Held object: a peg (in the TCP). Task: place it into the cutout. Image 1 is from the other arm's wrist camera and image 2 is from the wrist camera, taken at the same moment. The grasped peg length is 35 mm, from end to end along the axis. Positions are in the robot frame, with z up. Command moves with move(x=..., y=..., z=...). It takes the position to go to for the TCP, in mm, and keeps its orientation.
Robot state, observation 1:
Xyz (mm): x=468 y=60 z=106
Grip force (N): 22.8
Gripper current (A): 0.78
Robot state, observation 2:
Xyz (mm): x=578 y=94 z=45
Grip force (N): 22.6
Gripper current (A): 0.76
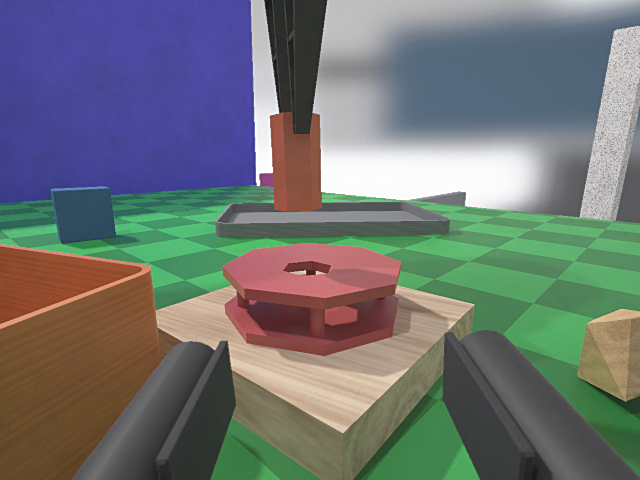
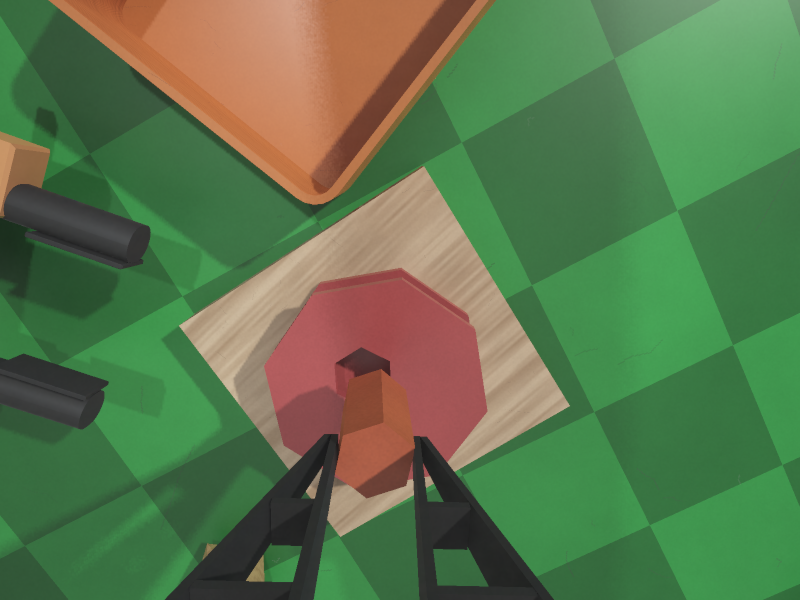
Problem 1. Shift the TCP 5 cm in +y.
move(x=578, y=144, z=45)
